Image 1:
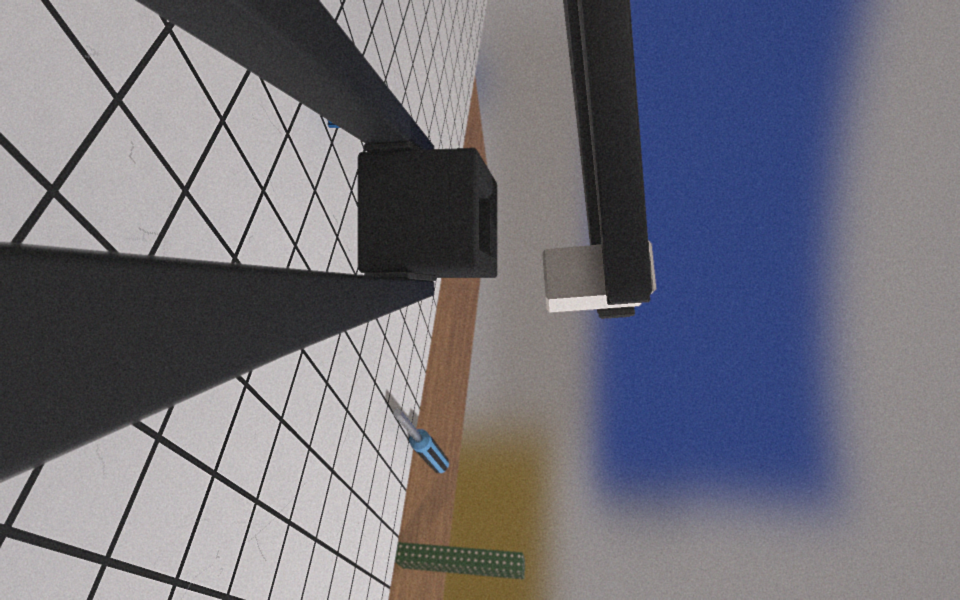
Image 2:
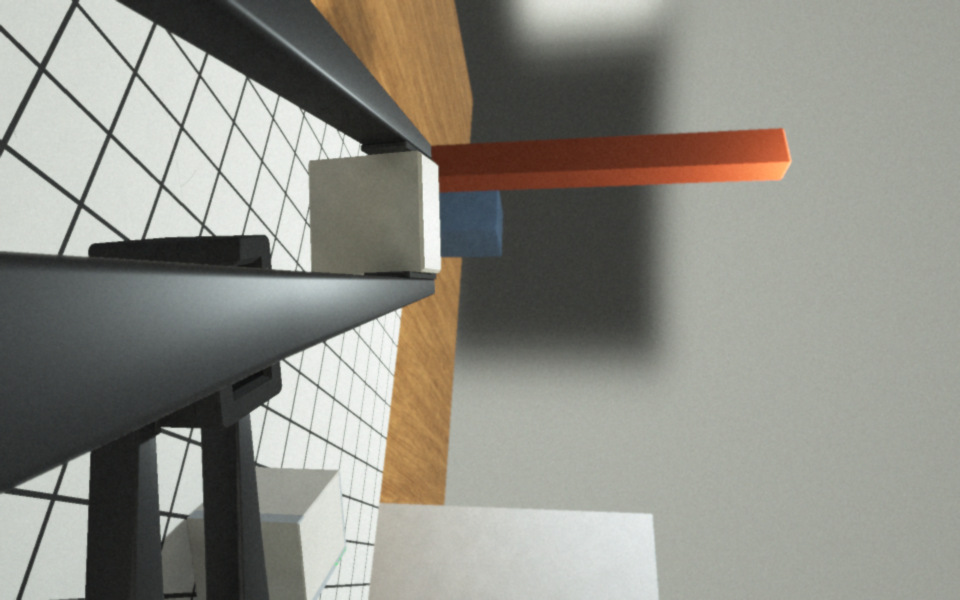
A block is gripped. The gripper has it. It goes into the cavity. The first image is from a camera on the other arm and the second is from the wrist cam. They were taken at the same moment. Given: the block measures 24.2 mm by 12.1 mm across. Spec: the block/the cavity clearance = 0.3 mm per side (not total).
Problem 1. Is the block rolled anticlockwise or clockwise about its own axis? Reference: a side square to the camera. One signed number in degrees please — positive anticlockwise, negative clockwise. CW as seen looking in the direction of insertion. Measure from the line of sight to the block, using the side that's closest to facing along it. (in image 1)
-10

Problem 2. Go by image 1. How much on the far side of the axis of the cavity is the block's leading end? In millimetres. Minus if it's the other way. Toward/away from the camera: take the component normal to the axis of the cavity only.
+20

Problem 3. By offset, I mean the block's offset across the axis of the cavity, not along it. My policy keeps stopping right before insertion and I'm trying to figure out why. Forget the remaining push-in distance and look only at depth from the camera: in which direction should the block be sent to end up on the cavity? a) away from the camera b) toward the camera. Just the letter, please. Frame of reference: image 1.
b

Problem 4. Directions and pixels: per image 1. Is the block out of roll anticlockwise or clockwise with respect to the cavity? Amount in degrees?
Clockwise, 9°

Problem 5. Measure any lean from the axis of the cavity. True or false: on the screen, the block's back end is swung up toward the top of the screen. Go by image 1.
True

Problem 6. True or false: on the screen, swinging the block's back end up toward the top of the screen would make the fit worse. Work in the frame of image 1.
True

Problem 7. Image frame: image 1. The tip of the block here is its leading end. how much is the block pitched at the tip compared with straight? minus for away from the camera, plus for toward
+2°

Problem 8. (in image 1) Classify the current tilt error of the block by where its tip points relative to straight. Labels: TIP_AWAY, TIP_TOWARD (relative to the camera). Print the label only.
TIP_TOWARD
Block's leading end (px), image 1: (544,283)
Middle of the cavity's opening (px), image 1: (488,220)
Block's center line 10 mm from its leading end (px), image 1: (584,280)
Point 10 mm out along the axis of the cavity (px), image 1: (532,220)
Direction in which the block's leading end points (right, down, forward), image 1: [-0.99, 0.08, 0.12]
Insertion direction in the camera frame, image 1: [-0.99, 0.00, 0.15]
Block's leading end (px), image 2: (322,221)
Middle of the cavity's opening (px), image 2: (248,325)
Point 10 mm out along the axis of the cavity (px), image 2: (293,325)
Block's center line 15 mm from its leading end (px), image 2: (385,217)
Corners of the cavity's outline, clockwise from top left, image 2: (224,269), (258,262), (268,374), (236,393)
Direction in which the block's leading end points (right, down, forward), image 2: [-0.97, 0.02, 0.23]
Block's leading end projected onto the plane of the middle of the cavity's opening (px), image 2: (272,222)
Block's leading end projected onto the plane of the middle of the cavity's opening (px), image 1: (498,283)

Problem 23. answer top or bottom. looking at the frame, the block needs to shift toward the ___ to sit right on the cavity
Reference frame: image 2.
bottom

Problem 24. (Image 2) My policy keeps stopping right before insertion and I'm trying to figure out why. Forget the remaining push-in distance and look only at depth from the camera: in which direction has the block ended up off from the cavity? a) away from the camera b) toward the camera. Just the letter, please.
a

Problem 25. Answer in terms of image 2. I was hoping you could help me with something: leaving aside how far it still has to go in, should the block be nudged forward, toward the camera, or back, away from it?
forward
